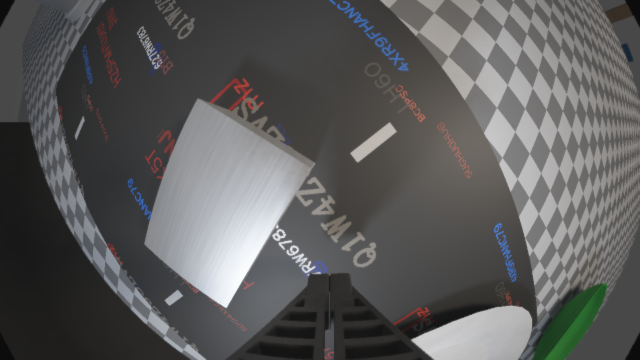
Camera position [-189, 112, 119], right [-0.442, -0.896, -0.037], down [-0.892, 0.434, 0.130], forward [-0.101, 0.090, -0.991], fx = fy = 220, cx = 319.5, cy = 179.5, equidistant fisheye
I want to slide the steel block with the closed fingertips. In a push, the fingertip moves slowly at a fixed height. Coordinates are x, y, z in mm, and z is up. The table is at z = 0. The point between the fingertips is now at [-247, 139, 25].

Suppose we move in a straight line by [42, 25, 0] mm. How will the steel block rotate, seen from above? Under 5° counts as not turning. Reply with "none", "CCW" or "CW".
none

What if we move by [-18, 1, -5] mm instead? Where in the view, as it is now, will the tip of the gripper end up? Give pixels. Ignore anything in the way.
[342, 301]

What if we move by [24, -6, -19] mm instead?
[320, 226]
